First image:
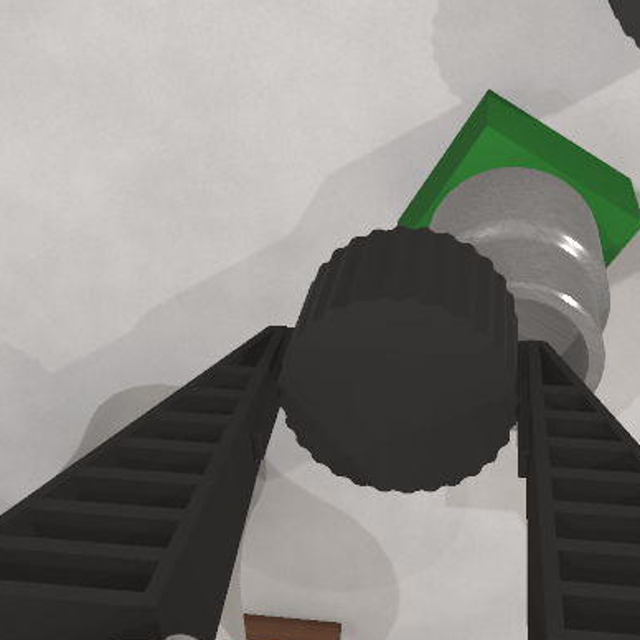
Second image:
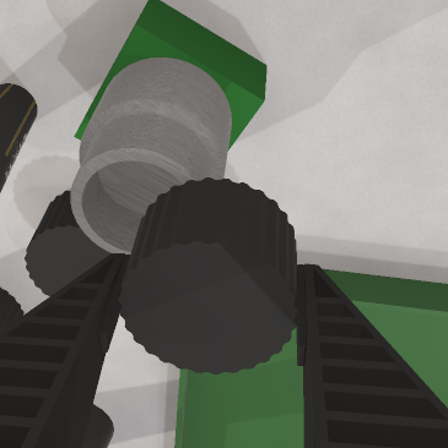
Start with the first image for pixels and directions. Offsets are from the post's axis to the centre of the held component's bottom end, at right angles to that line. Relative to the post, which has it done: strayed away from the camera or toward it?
toward
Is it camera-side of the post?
Yes.
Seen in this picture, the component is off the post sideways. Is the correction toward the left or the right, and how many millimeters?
Toward the right, 20.4 mm
